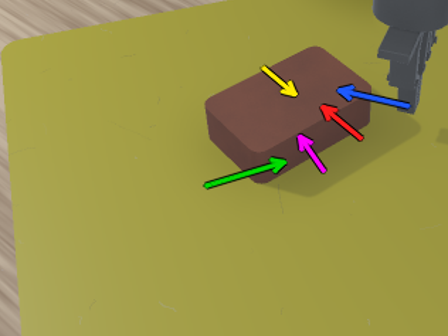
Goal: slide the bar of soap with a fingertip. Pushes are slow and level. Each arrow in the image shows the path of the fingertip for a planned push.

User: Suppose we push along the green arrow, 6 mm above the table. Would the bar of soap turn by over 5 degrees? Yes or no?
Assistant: Yes
